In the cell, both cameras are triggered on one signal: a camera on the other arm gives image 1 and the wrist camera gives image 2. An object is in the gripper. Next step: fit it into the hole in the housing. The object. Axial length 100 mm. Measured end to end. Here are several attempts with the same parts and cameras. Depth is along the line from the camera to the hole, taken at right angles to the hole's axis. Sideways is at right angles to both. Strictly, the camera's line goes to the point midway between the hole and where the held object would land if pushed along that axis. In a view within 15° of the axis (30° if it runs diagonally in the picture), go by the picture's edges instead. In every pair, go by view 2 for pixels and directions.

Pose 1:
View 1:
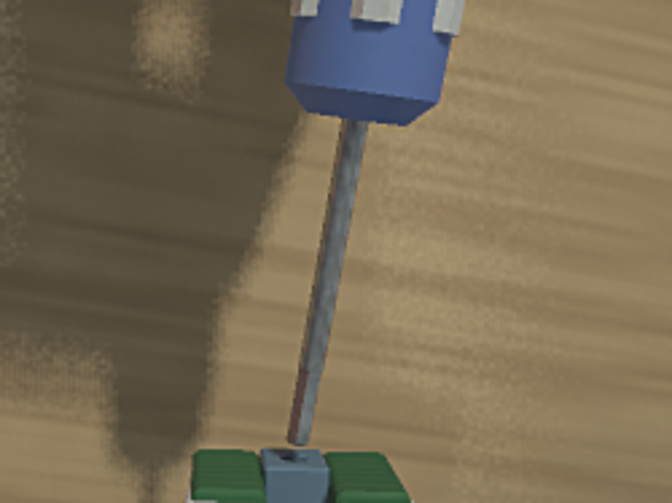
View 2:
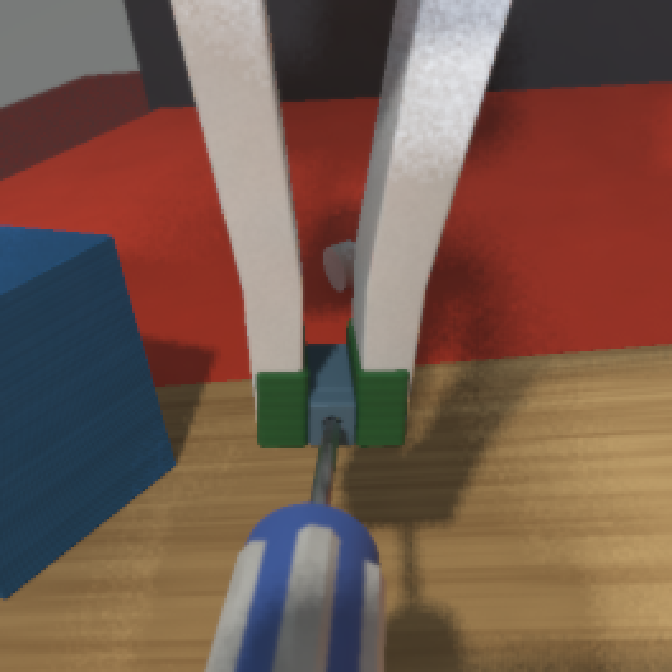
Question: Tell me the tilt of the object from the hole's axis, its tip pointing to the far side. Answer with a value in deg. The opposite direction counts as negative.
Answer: 8

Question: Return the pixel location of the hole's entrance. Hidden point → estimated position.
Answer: (332, 426)

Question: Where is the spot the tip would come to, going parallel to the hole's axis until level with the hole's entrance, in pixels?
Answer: (331, 418)

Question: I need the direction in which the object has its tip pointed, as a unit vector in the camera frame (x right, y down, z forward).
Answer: [0.12, -0.45, 0.89]

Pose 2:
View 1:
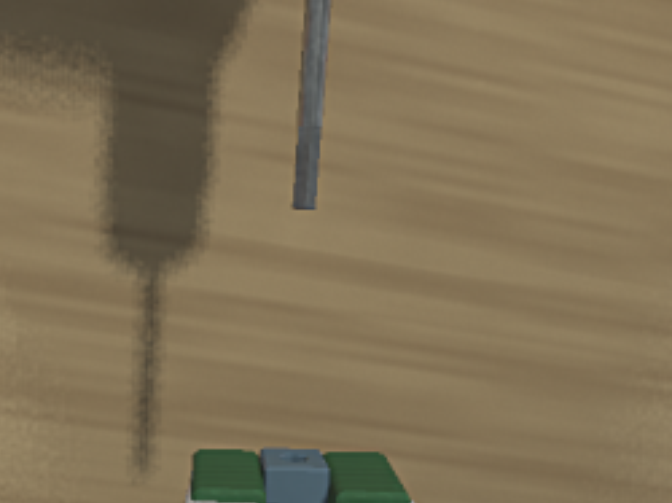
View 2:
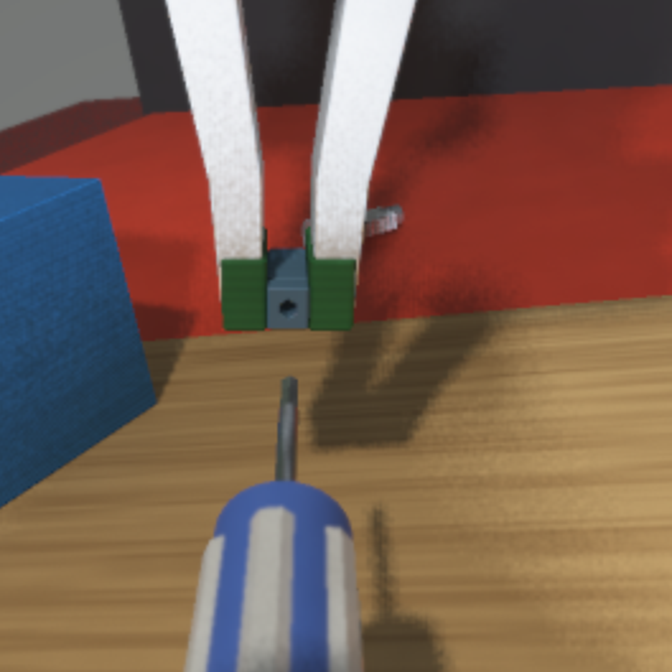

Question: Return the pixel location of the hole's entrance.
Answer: (288, 309)

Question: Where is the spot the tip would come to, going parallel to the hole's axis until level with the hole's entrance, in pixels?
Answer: (286, 309)

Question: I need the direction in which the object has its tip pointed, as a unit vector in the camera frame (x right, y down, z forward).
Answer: [0.04, -0.54, 0.84]

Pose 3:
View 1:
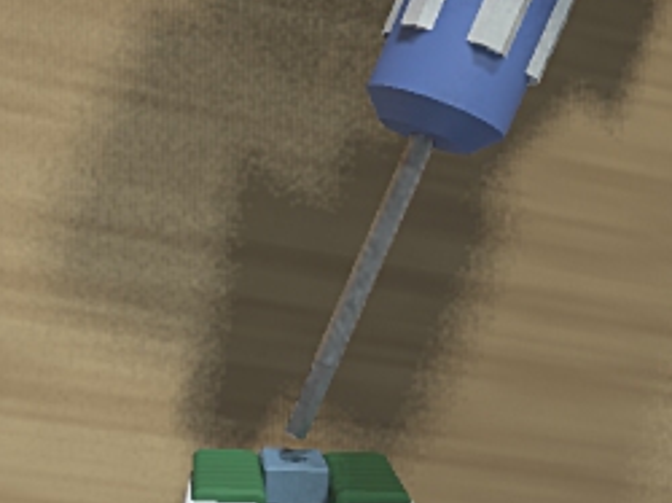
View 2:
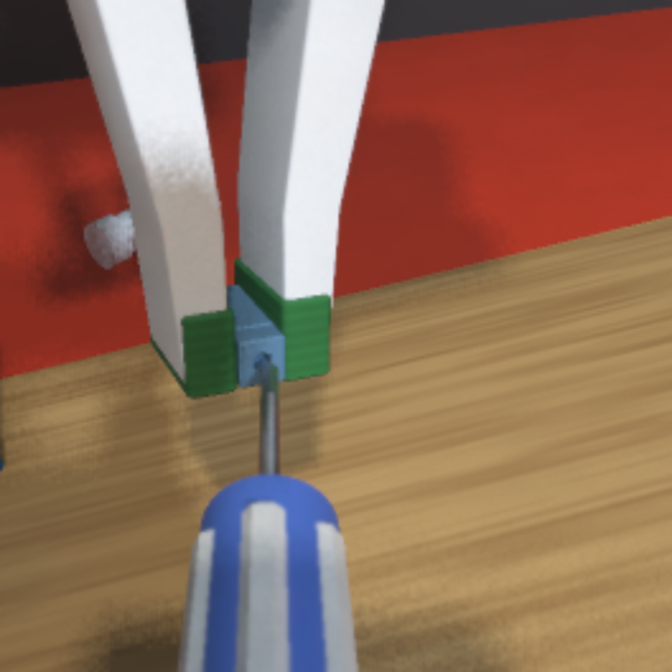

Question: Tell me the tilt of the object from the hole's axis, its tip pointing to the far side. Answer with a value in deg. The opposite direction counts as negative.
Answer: 12

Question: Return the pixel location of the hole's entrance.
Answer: (263, 363)

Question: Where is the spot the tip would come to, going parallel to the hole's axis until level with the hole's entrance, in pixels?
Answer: (263, 362)

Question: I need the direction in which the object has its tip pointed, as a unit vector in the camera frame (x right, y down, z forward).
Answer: [0.00, -0.56, 0.83]

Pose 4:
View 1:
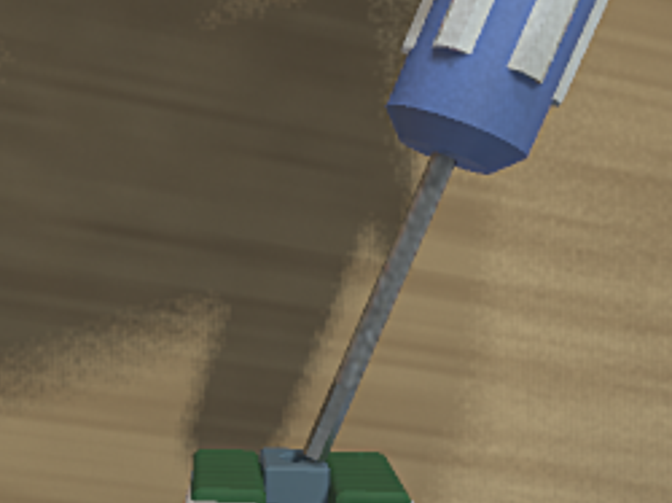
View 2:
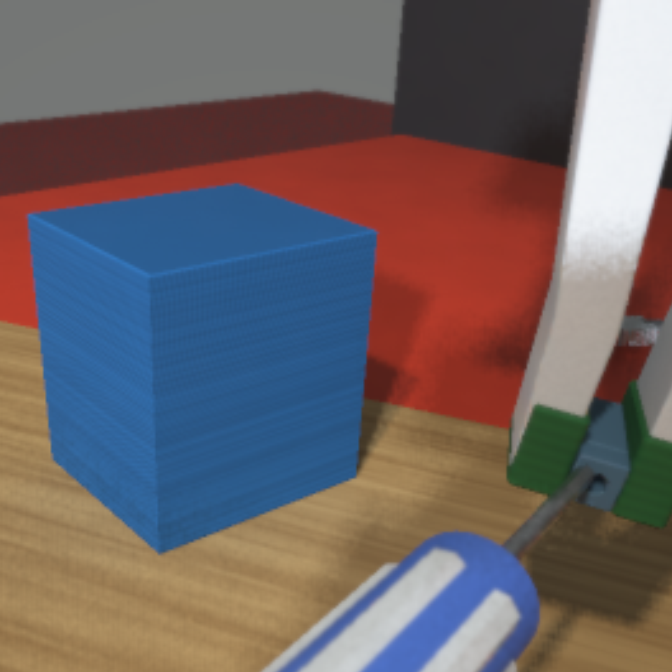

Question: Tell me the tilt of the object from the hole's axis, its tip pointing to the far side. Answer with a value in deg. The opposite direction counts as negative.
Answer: 9

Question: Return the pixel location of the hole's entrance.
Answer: (595, 484)

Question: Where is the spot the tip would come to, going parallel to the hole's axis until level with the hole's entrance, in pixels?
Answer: (585, 471)

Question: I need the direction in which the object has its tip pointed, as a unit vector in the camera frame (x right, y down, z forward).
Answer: [0.58, -0.35, 0.74]

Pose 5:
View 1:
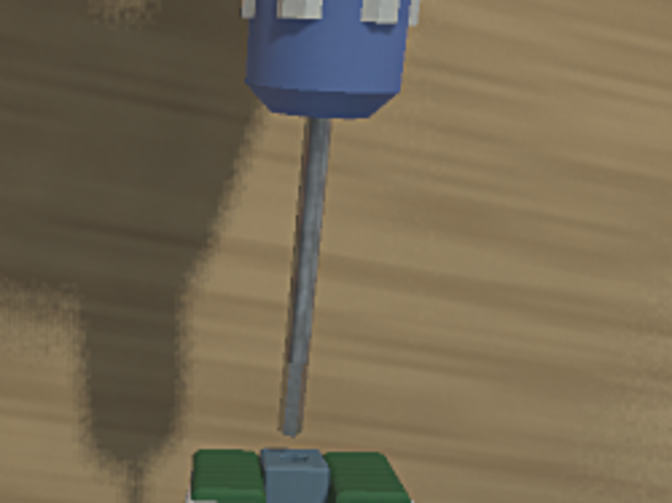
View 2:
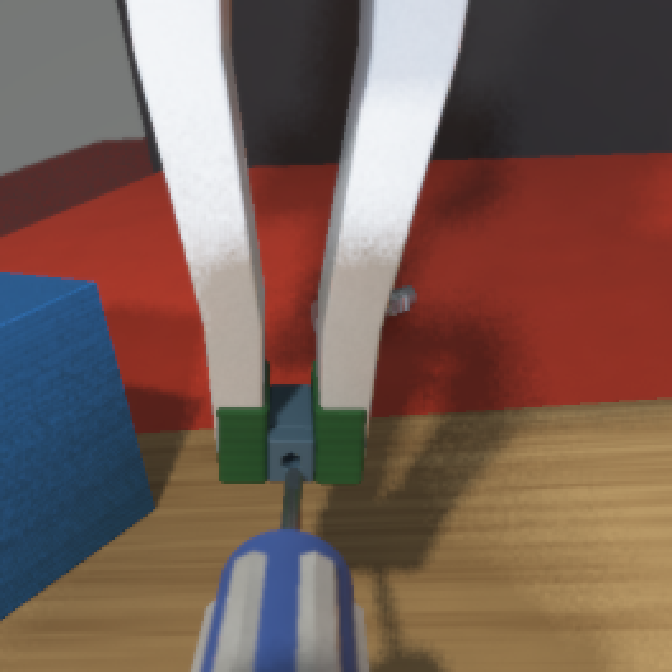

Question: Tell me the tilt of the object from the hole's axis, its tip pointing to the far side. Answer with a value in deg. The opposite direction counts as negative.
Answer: 10

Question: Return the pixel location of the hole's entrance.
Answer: (291, 462)

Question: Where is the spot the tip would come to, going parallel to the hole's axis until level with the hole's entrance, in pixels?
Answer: (294, 466)

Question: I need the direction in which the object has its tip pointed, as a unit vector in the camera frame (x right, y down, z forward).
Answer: [0.05, -0.34, 0.94]

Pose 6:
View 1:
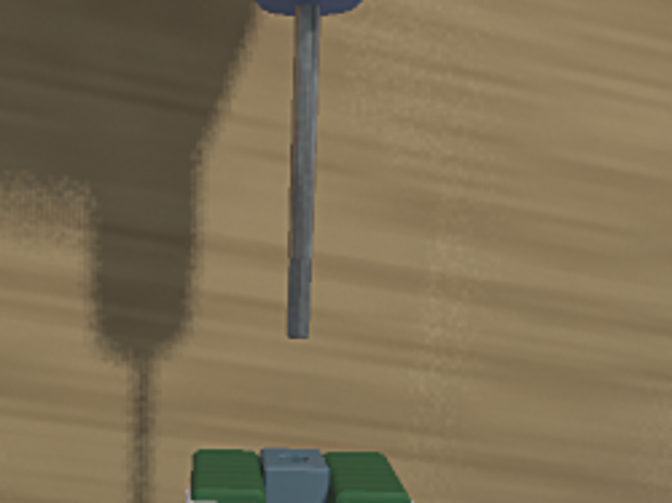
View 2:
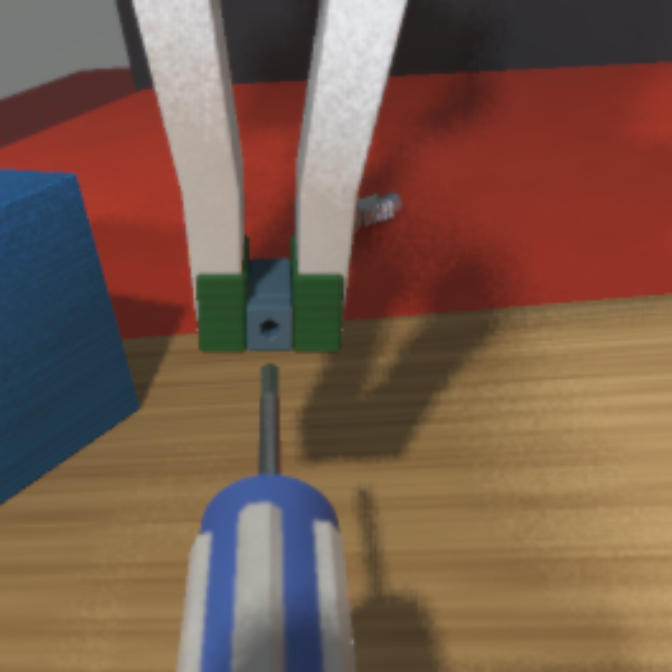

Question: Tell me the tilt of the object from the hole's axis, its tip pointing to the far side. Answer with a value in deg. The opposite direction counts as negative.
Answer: 0

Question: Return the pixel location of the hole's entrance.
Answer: (269, 329)

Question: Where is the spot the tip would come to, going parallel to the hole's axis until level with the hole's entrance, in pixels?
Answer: (269, 329)

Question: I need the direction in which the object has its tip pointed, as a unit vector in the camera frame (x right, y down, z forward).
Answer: [0.00, -0.56, 0.83]
